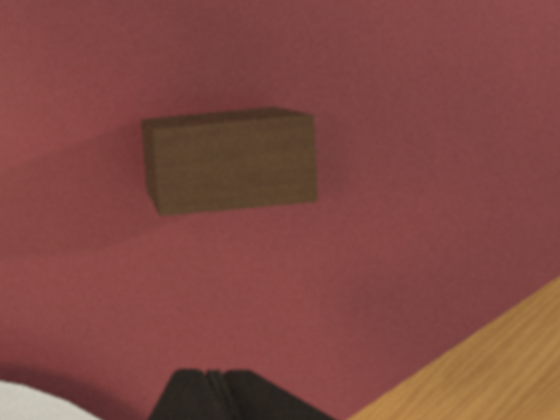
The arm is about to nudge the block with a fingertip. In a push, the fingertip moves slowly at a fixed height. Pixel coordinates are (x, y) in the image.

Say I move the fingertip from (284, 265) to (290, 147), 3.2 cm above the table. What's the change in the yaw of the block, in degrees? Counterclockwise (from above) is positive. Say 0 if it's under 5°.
38
